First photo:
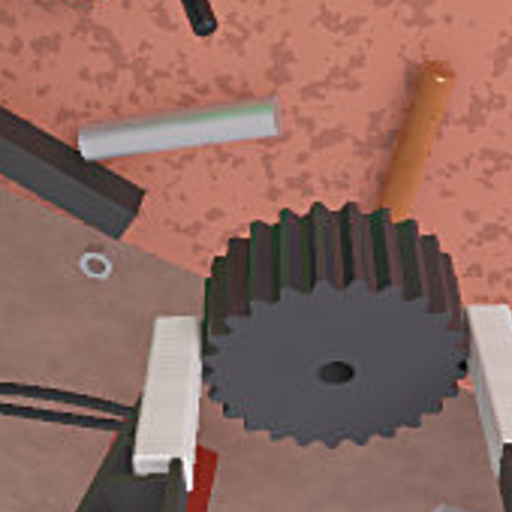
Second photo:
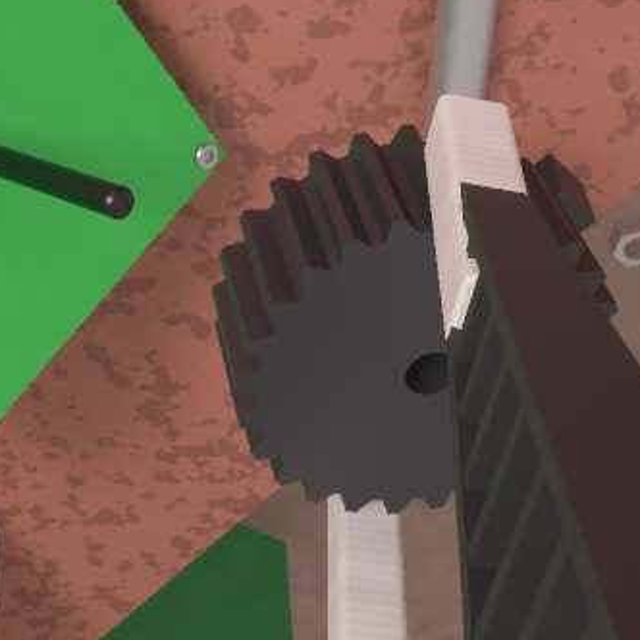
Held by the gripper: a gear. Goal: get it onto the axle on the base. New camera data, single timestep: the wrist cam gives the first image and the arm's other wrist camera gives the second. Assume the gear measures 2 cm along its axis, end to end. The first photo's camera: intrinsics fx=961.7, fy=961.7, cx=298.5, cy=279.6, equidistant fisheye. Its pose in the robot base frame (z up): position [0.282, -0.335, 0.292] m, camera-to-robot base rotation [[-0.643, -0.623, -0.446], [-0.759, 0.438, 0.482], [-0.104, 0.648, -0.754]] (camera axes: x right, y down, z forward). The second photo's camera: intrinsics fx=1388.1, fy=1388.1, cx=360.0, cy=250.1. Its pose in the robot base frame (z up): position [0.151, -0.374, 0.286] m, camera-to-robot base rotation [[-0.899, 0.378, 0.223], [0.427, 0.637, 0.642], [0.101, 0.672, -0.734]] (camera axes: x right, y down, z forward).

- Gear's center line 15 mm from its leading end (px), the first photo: (334, 353)
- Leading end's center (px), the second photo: (393, 281)
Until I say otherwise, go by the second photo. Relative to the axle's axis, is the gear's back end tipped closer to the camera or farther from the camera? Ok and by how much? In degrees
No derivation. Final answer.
Closer, 19°
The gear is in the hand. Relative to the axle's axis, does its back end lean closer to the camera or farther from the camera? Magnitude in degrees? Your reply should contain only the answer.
Closer, 19°
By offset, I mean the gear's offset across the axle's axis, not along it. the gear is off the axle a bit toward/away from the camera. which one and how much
toward, 1.5 mm
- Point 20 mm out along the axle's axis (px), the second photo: (194, 228)
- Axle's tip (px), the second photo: (122, 203)
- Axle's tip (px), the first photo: (207, 31)
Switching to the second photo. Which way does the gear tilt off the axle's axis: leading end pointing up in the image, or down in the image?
Up
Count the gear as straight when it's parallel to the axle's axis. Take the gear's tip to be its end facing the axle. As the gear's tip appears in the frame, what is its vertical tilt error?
Tip tilted up
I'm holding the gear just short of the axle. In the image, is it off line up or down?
up
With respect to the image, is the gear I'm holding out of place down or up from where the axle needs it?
up
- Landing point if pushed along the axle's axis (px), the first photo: (218, 26)
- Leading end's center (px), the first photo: (331, 295)
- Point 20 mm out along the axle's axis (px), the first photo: (238, 106)
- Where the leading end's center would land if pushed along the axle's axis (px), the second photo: (119, 189)
